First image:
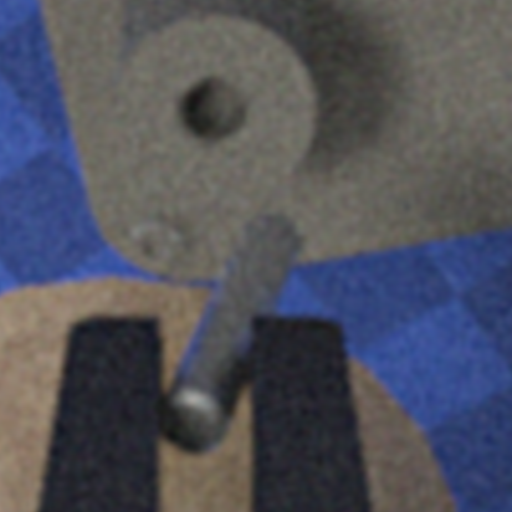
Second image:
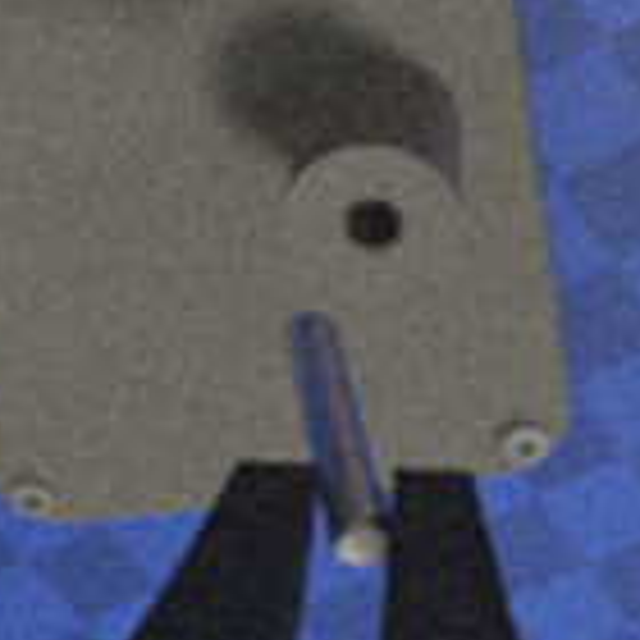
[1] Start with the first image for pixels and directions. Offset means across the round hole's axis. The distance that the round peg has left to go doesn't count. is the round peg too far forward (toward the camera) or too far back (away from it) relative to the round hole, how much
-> too far back, 1.5 mm
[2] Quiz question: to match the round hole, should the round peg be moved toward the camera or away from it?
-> Toward it
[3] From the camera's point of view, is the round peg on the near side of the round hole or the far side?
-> The far side.
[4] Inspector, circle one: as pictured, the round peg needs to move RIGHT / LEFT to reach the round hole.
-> Left
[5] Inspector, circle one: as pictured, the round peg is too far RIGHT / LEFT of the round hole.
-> Right
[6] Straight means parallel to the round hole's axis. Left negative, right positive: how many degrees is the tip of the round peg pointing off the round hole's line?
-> 12°
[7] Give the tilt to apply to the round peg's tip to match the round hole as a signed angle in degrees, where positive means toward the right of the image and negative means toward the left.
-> -12°
